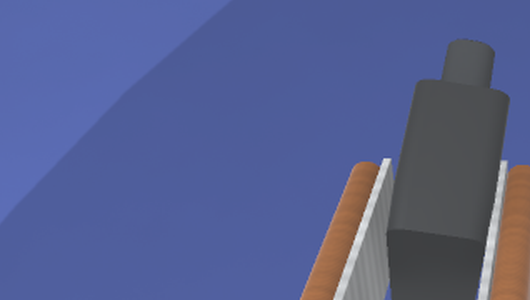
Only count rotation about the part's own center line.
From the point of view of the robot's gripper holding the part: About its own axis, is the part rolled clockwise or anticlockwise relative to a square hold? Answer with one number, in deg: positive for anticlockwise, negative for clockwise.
-9
